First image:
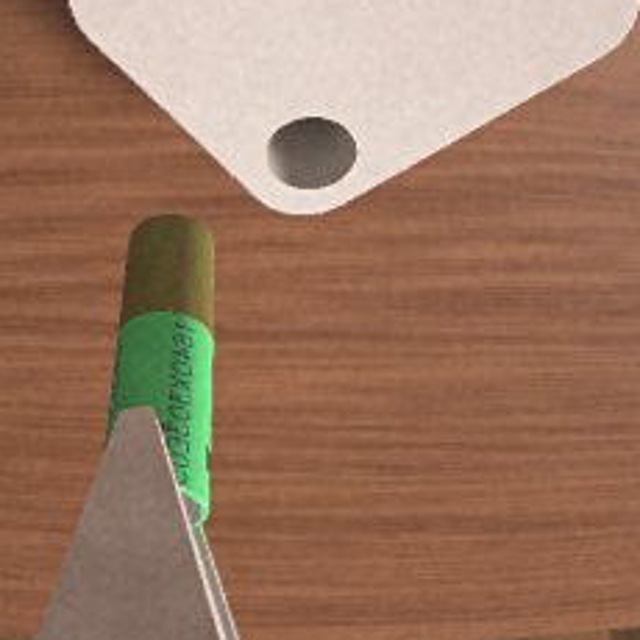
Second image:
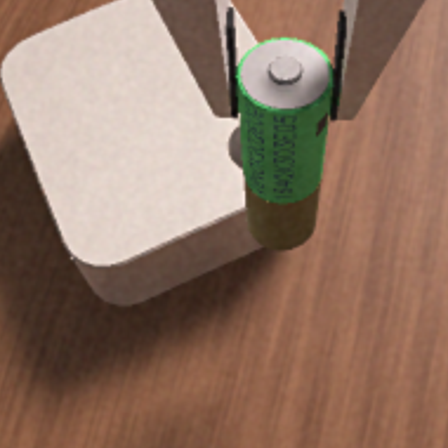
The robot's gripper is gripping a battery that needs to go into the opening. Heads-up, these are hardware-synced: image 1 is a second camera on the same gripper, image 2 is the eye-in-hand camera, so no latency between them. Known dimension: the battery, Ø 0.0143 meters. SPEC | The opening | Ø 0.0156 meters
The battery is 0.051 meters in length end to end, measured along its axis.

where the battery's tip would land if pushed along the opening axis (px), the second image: [281, 242]
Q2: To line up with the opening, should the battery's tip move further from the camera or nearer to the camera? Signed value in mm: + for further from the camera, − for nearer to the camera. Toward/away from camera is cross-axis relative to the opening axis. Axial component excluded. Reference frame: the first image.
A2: -9.5
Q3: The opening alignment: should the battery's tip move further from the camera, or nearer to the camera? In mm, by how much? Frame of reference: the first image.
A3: nearer, 9.5 mm
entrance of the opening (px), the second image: [260, 145]
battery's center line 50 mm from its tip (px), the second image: [285, 73]
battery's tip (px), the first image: [171, 244]
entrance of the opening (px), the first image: [311, 154]
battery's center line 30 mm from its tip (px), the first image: [161, 389]
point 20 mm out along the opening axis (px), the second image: [259, 96]
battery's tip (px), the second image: [281, 219]
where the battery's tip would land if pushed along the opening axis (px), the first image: [174, 199]
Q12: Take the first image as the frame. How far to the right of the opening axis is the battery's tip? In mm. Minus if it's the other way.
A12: -23.7
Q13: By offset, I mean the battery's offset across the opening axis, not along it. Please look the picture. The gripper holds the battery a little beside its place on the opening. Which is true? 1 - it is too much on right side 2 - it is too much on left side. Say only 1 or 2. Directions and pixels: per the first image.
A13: 2
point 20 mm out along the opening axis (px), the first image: [320, 235]
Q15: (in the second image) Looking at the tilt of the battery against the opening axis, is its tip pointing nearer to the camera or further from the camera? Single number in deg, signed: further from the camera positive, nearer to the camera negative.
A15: 0.0
